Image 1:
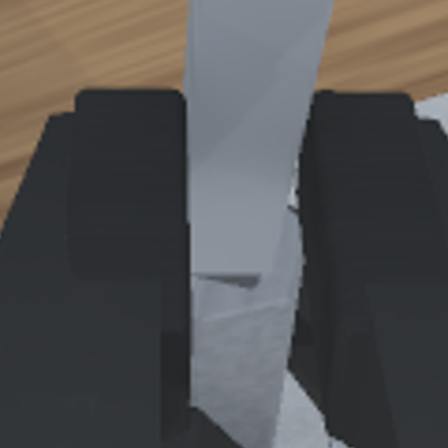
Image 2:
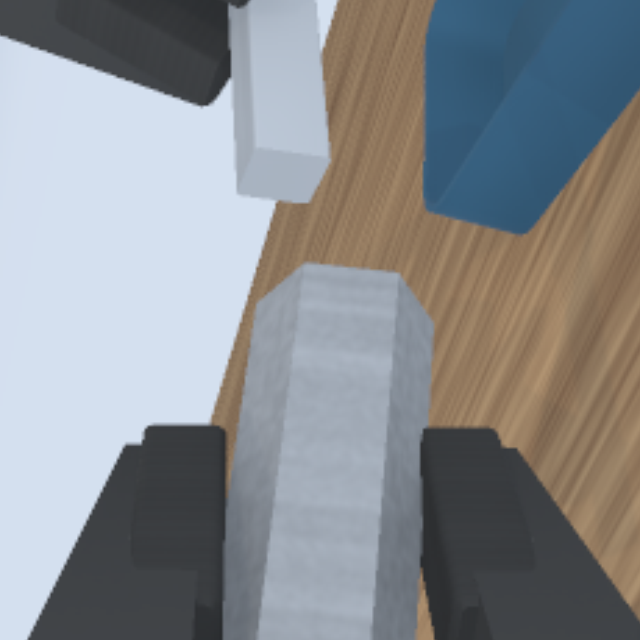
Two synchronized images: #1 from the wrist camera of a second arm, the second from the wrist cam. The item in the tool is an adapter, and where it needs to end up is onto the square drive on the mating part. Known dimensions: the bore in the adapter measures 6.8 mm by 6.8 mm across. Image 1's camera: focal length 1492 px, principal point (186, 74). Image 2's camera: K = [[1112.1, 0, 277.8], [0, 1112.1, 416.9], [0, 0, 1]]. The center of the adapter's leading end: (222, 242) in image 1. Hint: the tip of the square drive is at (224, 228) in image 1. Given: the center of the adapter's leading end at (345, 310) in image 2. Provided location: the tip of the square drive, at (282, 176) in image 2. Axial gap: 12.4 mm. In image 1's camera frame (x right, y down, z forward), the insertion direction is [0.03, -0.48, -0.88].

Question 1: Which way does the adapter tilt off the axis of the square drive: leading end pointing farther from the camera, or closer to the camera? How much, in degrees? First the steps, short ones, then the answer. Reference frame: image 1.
Leading end at (222, 242)
20 mm back along its center line: (212, 369)
If it were straight, that would be at (210, 331)
The difference has a component of 38.5 px closer to the camera
At about 11.22 px/mm, that's 38.5 / 11.22 = 3.4 mm
Its rear end leans asin(3.4 / 20) = 10° that way, so its leading end points farther from the camera
Final answer: farther, 10°
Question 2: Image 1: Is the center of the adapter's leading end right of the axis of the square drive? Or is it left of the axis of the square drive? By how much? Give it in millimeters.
0.0 mm
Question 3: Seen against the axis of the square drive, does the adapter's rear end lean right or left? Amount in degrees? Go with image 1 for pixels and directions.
right, 2°
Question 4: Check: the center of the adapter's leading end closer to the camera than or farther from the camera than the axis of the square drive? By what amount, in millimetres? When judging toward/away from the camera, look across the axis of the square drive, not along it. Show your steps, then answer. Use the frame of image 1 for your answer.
Image 1: leading end at (222, 242), square drive at (224, 228)
Image 2: leading end at (345, 310), square drive at (282, 176)
Let g be the gap along the axis, d the offset away from image 1's camera, and s the offset to the right in image 1
s ≈ 0.0 mm
In image 1 it looks 1.0 mm out along the axis: 0.39 g - 0.92 d = 1.0
In image 2 it looks 10.4 mm out along the axis: 0.8 g + 0.11 d - 0.59 s = 10.4
Solving: g = 12.4 mm, d = 4.2 mm
Final answer: farther, 4.2 mm
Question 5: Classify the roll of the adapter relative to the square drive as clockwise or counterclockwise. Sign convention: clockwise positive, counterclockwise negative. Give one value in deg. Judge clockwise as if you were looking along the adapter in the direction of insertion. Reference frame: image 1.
-15
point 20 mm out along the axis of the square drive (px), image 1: (210, 329)
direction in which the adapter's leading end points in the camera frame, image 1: [0.02, -0.63, -0.78]
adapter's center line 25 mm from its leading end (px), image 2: (313, 621)
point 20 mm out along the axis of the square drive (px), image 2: (297, 397)
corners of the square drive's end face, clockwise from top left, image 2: (255, 147), (332, 158), (308, 204), (235, 194)
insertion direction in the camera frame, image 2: [-0.05, -0.91, 0.42]
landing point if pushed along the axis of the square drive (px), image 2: (333, 179)
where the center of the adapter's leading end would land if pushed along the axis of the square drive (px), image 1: (232, 171)
